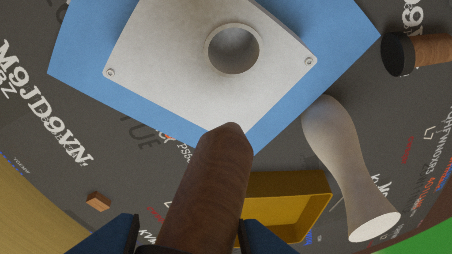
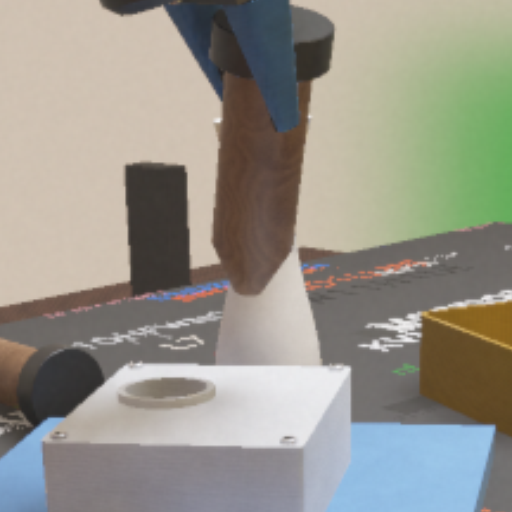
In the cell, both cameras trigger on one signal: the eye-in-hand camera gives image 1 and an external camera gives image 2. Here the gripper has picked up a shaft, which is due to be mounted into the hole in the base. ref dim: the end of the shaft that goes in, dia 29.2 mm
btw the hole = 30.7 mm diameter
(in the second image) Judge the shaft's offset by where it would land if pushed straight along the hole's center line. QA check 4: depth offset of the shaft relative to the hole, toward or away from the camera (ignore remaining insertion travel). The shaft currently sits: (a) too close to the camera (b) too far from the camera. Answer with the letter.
b
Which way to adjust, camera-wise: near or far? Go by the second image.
Near.
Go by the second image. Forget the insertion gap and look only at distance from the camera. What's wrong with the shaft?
Too far from the camera.
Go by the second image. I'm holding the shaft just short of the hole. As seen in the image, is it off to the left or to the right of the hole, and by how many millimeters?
To the right, 31.1 mm
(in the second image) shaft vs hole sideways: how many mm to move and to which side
31.1 mm, left
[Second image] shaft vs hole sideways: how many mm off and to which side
31.1 mm, right
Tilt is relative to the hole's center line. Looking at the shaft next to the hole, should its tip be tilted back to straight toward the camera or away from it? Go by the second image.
Its tip should be tilted back toward the camera.
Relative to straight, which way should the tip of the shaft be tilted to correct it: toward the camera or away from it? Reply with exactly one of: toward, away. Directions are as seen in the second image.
toward
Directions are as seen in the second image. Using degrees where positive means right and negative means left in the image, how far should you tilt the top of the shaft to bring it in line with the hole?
-6°
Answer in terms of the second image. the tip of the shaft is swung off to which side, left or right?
left
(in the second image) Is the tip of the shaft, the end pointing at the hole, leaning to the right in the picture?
No
